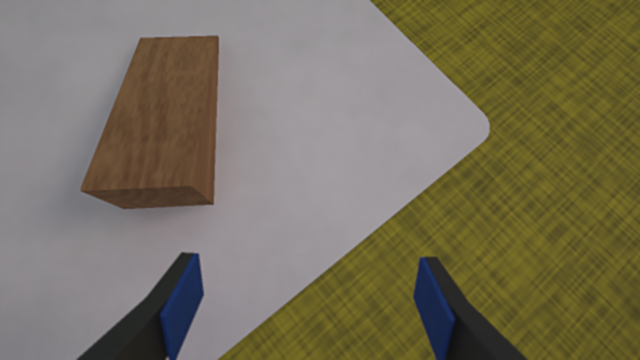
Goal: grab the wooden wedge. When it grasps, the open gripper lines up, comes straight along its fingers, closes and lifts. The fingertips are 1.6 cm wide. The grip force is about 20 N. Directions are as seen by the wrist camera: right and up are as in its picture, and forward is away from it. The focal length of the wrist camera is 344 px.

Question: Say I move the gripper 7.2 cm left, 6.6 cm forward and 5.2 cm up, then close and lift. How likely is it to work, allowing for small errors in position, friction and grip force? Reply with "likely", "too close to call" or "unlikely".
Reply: likely
